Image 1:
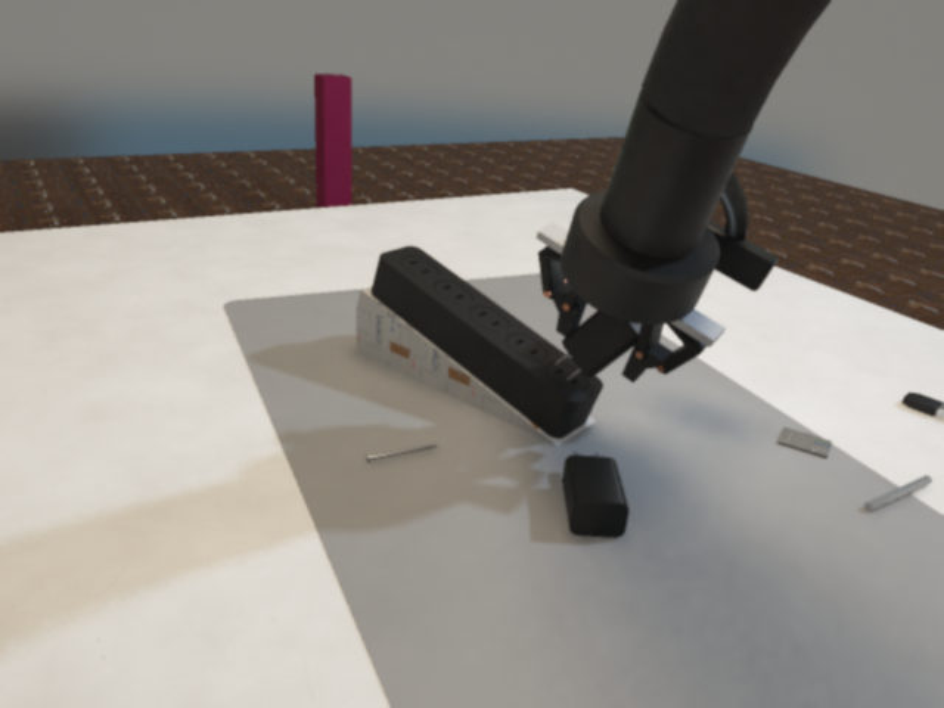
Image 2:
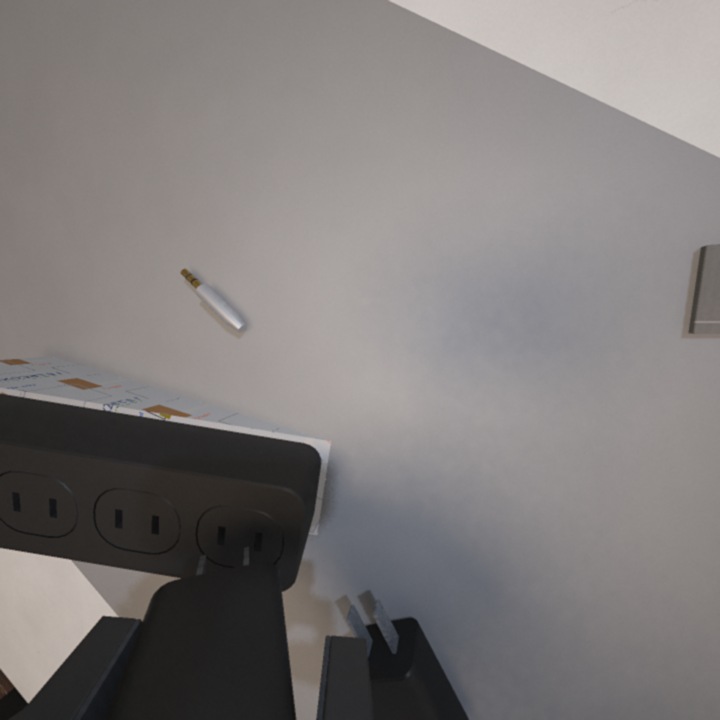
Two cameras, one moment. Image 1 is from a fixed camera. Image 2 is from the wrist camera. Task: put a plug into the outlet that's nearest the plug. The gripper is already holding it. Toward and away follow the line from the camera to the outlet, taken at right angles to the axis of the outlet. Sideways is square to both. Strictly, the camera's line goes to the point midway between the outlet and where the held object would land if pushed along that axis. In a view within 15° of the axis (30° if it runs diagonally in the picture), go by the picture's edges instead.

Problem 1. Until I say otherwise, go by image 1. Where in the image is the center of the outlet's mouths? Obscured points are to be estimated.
(566, 376)
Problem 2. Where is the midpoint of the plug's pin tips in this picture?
(563, 370)
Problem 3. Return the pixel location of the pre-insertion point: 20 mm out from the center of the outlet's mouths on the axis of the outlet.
(577, 352)
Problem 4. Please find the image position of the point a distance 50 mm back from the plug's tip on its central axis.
(617, 327)
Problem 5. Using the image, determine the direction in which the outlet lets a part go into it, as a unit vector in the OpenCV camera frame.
[-0.28, 0.78, 0.56]
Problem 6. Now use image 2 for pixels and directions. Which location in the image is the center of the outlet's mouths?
(239, 539)
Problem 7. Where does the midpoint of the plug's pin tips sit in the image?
(225, 559)
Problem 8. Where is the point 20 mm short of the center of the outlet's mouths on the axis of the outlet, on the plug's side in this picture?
(206, 597)
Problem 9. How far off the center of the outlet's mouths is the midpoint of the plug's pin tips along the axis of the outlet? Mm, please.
4.7 mm
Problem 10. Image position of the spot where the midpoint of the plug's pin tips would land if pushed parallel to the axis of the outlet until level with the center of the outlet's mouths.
(232, 547)
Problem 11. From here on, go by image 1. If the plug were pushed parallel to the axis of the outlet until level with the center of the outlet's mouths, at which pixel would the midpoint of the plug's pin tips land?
(560, 376)
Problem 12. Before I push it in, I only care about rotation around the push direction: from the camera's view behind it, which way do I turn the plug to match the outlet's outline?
Clockwise
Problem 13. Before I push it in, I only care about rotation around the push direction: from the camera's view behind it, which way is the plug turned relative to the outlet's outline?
Counterclockwise
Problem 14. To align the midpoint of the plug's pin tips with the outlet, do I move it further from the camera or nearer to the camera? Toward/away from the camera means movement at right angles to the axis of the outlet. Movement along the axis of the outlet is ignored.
further
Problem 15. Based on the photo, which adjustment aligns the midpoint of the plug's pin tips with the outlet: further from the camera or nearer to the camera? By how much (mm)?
further, 2.7 mm
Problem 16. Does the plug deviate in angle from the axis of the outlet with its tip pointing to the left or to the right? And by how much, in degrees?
left, 23 degrees
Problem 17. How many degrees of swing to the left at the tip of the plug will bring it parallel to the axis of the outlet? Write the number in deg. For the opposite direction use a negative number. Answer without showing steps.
-23
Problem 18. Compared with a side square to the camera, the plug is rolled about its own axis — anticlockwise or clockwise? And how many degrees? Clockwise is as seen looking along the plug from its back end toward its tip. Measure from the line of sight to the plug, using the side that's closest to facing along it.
Can't tell exactly from this view: somewhere between 30 degrees clockwise and 0 degrees. A closer look or another angle would help.
